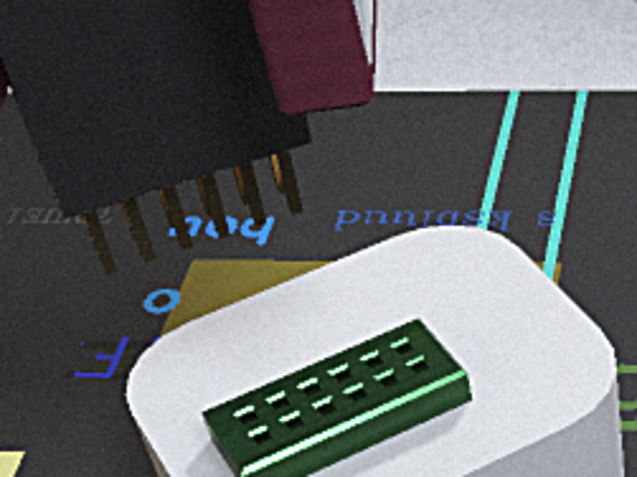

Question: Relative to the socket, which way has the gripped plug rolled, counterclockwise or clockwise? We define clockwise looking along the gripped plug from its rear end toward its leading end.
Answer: clockwise
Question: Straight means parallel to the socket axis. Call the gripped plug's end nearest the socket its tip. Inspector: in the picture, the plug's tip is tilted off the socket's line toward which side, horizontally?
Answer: Left
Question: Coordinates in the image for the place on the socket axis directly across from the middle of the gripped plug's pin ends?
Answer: [291, 235]
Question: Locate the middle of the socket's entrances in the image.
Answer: [334, 390]
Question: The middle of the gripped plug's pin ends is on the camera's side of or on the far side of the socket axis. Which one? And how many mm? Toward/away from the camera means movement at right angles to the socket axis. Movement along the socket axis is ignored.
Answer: far side, 4 mm
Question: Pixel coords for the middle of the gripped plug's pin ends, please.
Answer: [199, 228]
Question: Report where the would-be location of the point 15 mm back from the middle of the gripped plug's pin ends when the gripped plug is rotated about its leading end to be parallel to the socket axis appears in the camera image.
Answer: [149, 79]
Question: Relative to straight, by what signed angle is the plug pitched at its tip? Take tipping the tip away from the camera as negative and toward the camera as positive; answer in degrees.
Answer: -3°
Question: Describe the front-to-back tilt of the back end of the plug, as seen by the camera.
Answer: Leaning toward the camera
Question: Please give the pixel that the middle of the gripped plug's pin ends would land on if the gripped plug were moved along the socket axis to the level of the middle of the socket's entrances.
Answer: [250, 382]
